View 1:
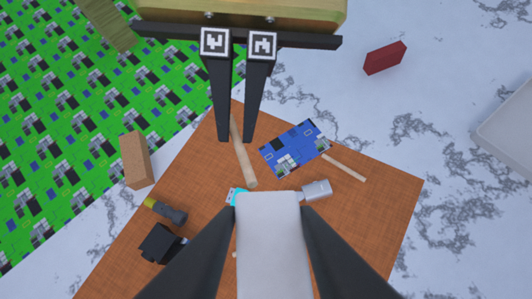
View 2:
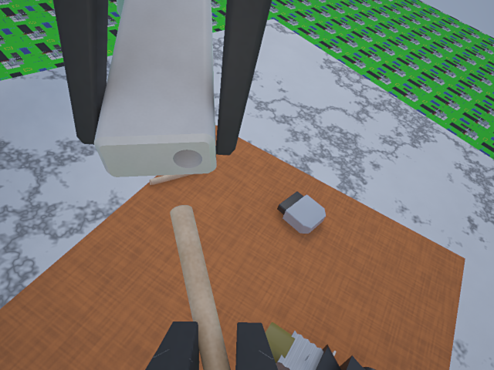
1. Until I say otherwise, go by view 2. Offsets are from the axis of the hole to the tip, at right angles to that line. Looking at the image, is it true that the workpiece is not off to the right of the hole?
Yes

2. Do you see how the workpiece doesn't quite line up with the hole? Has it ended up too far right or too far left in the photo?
It's ended up too far left.

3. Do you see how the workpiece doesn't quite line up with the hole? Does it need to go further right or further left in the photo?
It needs to go further right.

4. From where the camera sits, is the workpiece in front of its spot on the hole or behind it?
behind

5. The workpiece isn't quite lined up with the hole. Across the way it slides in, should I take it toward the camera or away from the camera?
toward

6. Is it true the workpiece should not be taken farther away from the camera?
Yes

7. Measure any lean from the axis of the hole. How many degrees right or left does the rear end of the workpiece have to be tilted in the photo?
13° left.

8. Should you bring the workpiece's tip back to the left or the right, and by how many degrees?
The right, 13°

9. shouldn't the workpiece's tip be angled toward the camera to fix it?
no

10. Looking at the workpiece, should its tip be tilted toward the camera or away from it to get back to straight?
away

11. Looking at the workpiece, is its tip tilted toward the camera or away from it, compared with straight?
toward
